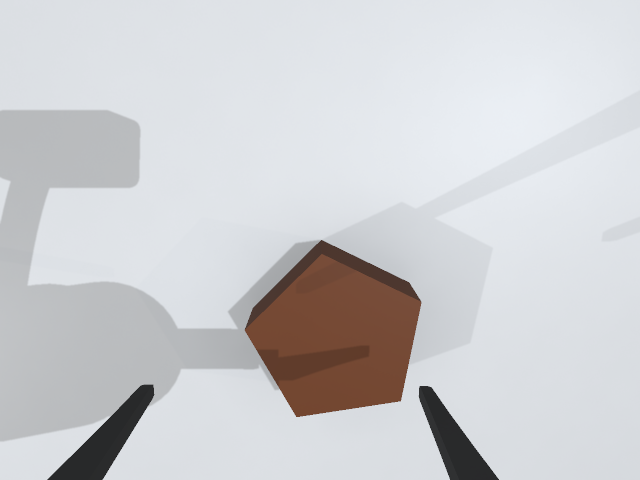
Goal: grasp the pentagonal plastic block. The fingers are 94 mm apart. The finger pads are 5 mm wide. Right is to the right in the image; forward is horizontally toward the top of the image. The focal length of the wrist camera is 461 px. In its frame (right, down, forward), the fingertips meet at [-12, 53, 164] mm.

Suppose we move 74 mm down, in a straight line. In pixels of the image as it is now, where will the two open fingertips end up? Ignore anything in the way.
[204, 311] and [387, 313]

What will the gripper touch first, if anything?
The pentagonal plastic block
